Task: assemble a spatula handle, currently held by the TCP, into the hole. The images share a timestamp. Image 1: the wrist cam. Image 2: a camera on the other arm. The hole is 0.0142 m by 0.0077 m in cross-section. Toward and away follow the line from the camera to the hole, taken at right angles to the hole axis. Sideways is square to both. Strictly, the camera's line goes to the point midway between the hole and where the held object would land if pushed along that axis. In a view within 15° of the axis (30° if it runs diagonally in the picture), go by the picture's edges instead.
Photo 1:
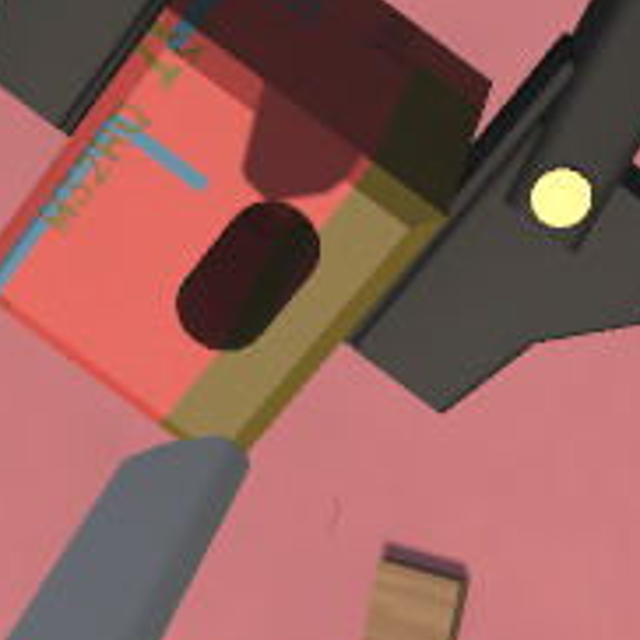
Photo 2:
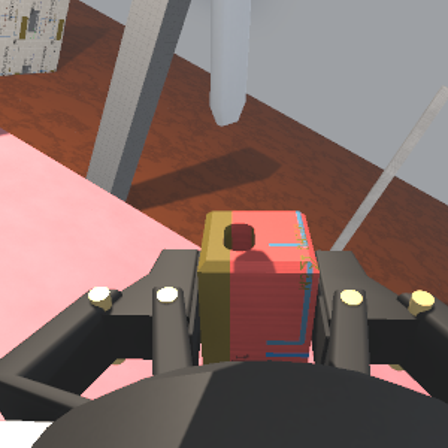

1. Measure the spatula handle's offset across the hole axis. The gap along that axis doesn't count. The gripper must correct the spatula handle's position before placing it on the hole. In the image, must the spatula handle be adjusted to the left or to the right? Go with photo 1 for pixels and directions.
To the left

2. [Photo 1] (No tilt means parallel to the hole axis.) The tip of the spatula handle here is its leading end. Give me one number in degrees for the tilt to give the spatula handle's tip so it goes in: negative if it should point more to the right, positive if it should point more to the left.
+1.7°

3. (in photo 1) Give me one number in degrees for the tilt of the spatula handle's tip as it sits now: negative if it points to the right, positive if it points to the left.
-1.7°

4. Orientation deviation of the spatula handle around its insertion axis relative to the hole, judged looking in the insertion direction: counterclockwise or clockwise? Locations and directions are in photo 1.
clockwise

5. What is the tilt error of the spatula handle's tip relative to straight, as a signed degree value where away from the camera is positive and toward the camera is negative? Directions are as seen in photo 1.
+3.4°

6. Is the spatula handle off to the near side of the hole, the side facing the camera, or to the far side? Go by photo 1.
far

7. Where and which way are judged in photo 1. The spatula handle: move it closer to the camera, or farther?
Closer

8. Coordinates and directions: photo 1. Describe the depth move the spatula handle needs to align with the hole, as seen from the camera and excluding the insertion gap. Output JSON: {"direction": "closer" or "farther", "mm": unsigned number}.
{"direction": "closer", "mm": 3.0}
